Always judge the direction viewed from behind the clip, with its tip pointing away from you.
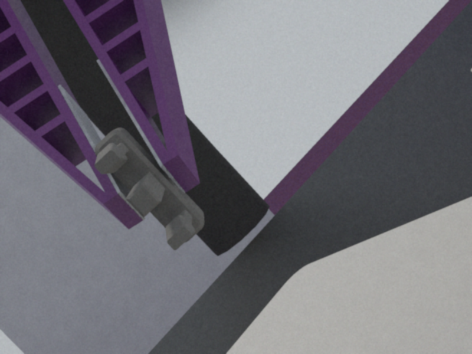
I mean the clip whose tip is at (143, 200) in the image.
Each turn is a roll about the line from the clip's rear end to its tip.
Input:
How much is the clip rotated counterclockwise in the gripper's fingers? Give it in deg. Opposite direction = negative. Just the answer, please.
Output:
-10
